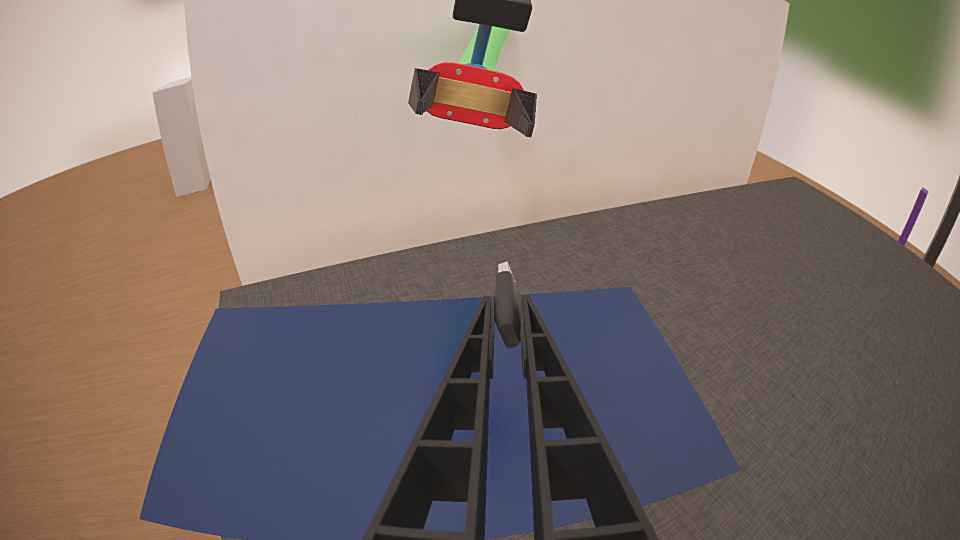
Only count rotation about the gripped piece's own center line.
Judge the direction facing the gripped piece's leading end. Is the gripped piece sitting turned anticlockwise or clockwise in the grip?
Clockwise
